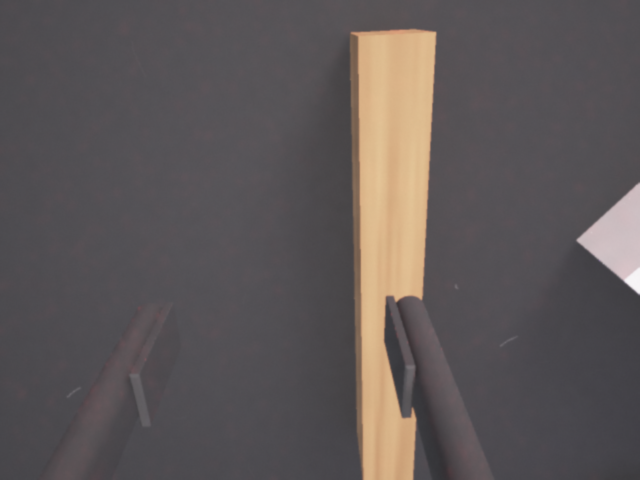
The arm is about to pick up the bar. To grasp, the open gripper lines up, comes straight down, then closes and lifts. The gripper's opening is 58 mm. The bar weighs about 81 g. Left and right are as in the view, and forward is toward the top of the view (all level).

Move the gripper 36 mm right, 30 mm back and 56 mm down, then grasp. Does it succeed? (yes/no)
yes

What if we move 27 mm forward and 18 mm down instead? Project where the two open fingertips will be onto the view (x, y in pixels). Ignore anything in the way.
[181, 212] and [380, 207]

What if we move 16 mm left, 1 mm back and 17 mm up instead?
[96, 367] and [329, 360]

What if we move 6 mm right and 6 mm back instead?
[200, 341] and [403, 334]
